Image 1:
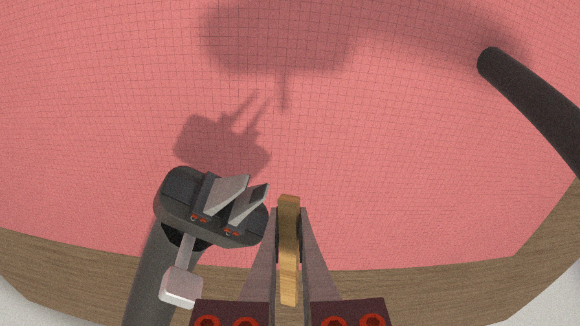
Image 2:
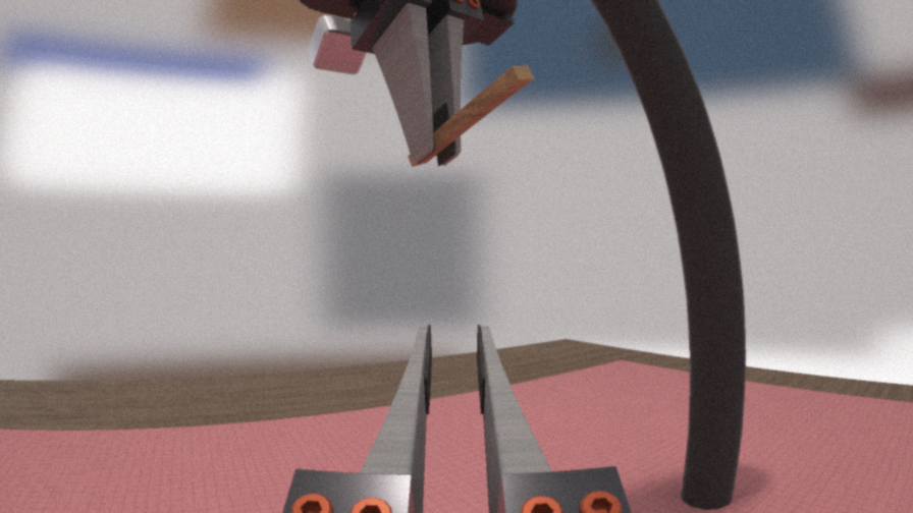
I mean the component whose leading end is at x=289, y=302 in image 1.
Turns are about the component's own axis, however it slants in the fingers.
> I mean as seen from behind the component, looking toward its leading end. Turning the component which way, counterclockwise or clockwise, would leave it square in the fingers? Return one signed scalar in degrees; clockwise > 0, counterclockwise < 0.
-20
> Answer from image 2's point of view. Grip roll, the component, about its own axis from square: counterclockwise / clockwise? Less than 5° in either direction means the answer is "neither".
Counterclockwise
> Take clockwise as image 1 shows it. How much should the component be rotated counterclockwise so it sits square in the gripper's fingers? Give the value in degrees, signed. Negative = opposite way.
20
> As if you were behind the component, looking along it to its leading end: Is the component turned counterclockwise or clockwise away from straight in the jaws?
Clockwise
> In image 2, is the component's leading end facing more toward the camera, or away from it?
Toward
